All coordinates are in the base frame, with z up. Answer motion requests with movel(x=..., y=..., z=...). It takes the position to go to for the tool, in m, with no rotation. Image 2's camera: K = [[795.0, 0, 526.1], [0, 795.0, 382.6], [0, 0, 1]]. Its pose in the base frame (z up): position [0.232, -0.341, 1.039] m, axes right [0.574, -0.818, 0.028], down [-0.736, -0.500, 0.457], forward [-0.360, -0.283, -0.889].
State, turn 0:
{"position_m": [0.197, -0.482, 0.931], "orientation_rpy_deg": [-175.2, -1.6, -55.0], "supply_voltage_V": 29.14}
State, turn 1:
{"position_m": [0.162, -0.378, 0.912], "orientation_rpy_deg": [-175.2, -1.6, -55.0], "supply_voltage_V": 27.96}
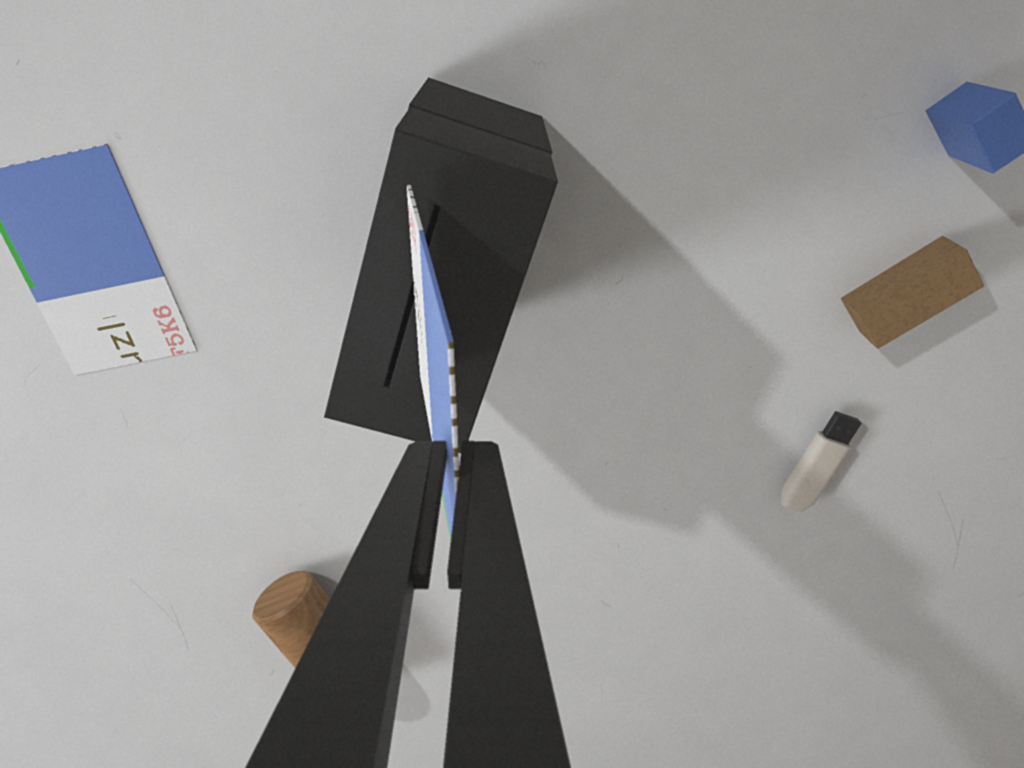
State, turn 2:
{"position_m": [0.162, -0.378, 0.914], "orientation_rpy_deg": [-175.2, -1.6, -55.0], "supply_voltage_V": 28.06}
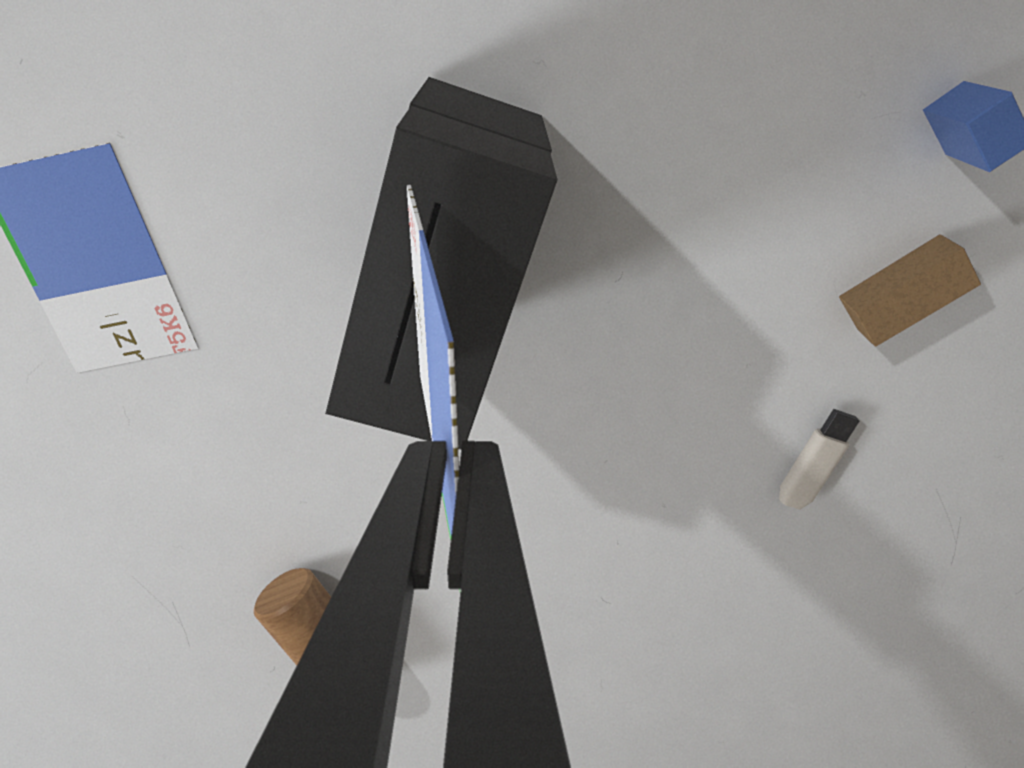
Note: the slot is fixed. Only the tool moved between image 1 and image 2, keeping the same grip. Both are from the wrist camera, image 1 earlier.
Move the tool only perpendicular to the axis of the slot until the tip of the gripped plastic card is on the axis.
movel(x=0.156, y=-0.379, z=0.914)
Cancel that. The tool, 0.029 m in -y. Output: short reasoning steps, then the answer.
Now at [0.162, -0.378, 0.914]
Move by [0.000, -0.029, 0.000]
x: 0.162 + 0.000 = 0.162
y: -0.378 - 0.029 = -0.407
z: 0.914 + 0.000 = 0.914
So: movel(x=0.162, y=-0.407, z=0.914)
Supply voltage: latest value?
28.06 V
